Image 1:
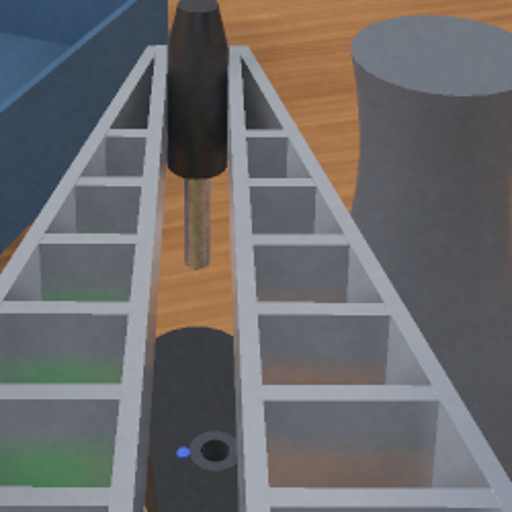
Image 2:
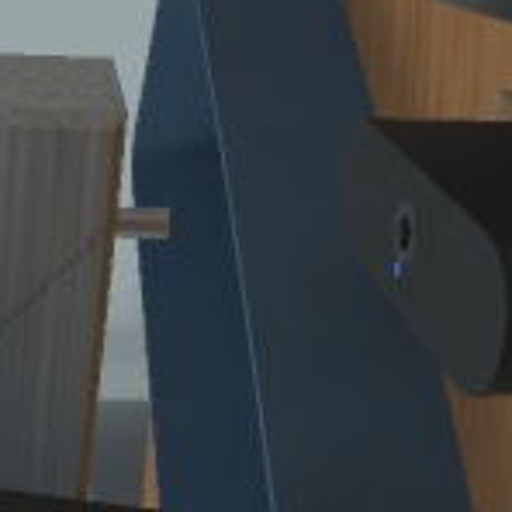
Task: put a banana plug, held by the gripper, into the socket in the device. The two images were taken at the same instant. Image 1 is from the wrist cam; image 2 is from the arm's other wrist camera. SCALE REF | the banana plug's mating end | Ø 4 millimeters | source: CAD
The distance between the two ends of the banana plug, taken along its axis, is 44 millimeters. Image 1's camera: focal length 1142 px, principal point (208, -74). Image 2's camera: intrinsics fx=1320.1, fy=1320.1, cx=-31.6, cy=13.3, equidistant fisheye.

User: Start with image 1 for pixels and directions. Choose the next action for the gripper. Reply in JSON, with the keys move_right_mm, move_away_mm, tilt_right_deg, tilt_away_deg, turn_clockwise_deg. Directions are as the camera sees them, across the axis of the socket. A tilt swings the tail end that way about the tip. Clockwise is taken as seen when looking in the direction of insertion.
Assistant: {"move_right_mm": 3.1, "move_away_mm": -7.4, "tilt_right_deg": 0, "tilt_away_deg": 0, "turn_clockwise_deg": 0}
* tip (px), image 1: (197, 264)
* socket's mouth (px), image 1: (215, 450)
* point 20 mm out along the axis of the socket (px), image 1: (216, 347)
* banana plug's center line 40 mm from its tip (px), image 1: (197, 30)
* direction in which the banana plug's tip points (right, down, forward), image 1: [-0.01, 0.94, 0.33]
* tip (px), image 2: (171, 223)
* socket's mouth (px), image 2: (405, 232)
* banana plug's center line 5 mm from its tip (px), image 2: (133, 222)
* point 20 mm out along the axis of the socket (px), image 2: (256, 231)
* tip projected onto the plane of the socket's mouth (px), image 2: (385, 226)
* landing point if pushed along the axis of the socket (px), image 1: (196, 416)
